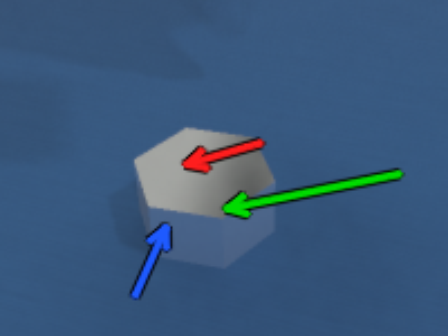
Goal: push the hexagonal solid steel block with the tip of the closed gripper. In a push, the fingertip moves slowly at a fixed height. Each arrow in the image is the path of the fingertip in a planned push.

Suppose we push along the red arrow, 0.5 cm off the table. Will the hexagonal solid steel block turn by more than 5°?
Yes
